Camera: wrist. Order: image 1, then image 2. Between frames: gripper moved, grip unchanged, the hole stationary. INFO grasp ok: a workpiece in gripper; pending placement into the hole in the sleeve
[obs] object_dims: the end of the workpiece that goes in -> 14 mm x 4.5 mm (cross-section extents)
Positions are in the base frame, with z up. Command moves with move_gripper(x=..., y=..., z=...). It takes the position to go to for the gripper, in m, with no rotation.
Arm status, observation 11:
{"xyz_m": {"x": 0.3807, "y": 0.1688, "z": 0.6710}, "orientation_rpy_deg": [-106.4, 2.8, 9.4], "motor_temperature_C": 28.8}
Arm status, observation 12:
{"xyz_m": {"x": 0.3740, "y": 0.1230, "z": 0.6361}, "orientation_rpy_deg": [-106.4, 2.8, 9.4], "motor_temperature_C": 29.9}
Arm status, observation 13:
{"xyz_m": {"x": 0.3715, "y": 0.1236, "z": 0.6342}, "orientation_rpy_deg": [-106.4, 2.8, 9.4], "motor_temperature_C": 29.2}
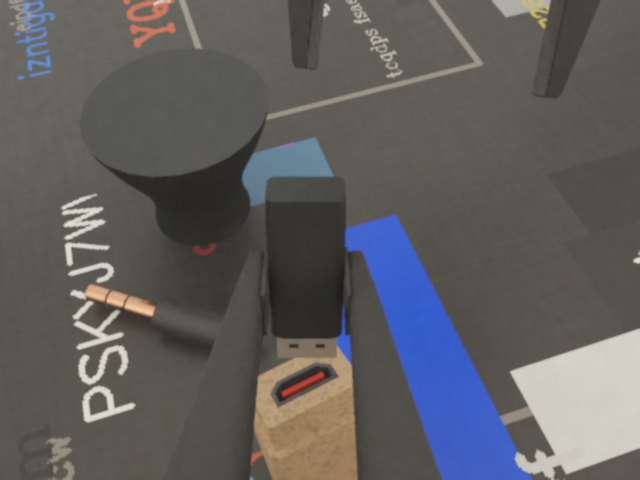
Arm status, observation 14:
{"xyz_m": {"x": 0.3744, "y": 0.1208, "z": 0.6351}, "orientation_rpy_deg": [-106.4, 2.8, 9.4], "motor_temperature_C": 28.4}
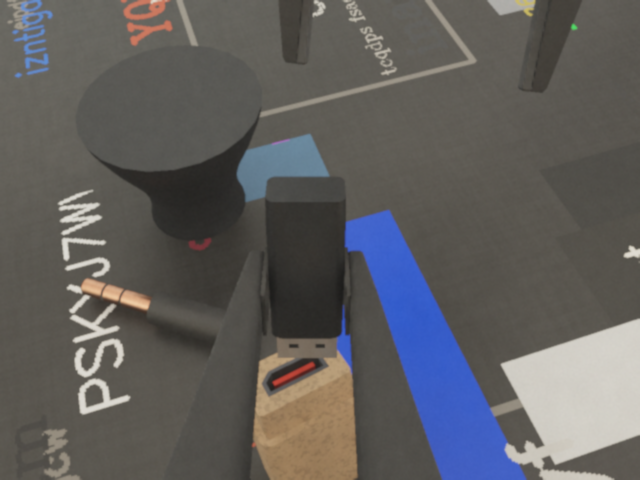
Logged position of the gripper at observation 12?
{"x": 0.3740, "y": 0.1230, "z": 0.6361}
